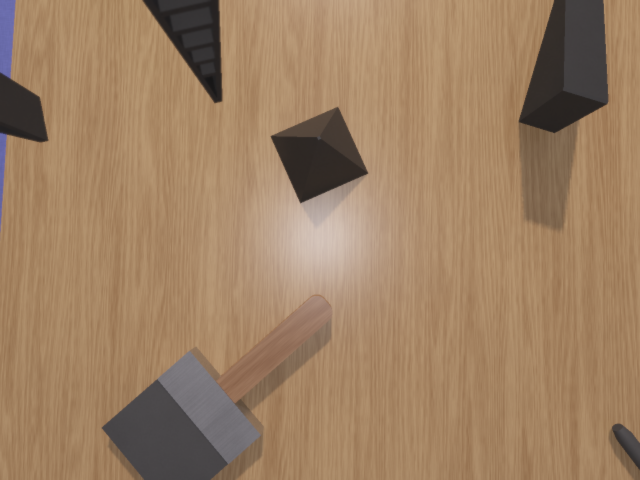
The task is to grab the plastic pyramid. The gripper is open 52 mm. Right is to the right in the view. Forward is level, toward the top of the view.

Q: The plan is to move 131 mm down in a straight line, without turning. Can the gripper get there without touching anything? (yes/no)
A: yes
